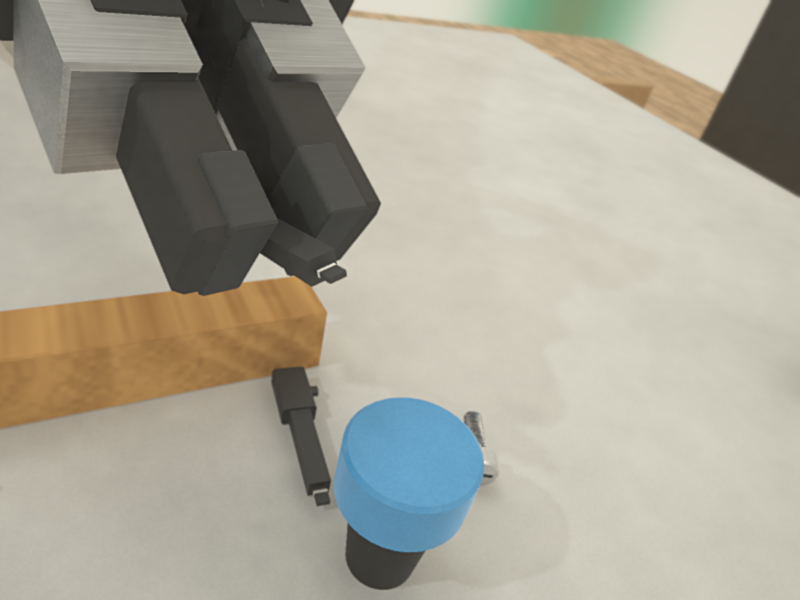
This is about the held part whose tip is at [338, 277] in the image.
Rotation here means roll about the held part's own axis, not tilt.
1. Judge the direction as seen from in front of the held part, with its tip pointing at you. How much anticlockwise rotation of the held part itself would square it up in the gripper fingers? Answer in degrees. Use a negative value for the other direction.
-12.3
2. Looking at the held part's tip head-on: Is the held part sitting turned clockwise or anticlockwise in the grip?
Anticlockwise
